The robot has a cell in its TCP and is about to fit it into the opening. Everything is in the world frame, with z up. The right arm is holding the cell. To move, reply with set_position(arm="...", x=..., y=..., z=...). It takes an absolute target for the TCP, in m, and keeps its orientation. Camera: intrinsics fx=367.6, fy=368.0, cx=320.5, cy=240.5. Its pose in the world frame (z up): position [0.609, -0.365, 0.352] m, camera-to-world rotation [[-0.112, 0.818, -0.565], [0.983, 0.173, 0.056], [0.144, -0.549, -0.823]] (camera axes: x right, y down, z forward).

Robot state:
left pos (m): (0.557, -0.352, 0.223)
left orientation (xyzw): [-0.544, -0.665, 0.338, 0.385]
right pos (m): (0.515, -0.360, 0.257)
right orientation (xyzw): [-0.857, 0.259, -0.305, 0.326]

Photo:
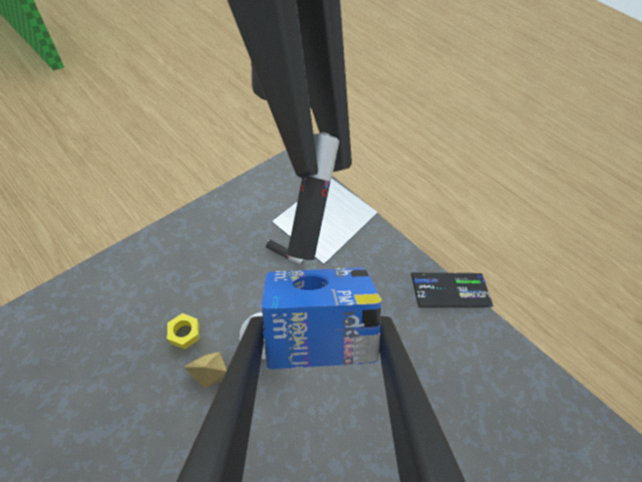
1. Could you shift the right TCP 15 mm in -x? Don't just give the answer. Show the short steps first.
Now at (0.515, -0.360, 0.257)
Move by (-0.015, 0.000, 0.000)
x: 0.515 - 0.015 = 0.500
y: -0.360 + 0.000 = -0.360
z: 0.257 + 0.000 = 0.257
Answer: set_position(arm="right", x=0.500, y=-0.360, z=0.257)
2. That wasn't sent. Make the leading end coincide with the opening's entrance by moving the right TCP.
set_position(arm="right", x=0.522, y=-0.355, z=0.252)
